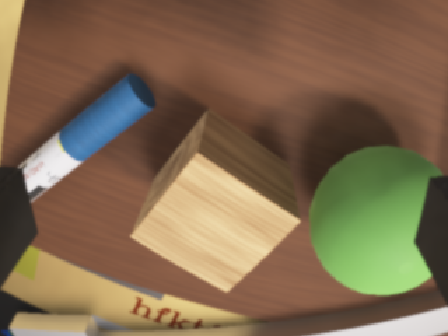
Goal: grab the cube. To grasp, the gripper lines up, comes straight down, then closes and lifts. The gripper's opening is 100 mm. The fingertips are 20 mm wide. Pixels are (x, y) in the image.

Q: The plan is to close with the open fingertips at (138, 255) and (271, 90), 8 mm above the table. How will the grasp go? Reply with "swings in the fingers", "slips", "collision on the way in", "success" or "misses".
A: success
